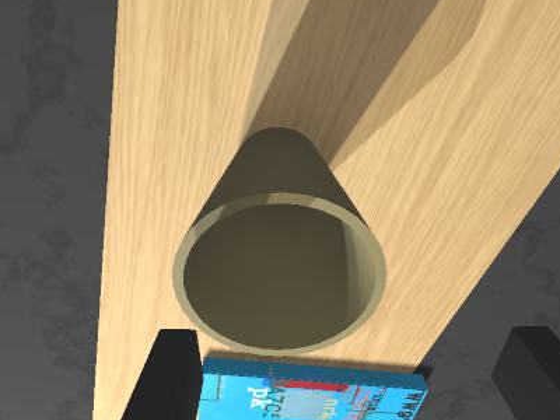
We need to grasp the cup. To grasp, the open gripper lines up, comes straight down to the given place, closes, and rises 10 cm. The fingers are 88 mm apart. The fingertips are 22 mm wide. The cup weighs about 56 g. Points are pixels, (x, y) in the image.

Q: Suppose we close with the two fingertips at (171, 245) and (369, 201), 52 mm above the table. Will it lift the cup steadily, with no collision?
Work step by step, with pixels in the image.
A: Way in: clear.
The fingers overlap it by 39 mm from their tips.
Width at the pads: 66 mm
Once gripped, the pads press on it head-on.
Weight: about 56 g
Center of mass: (278, 209), 2 mm horizontally from the middle of where it's gripped
The pads can hold that.
Answer: Yes
